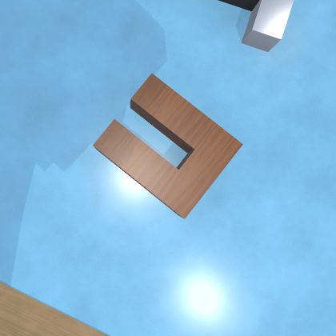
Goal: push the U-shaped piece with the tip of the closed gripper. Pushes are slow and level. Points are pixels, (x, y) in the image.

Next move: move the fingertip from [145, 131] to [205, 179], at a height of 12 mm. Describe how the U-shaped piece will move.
It slides along with almost no turn.
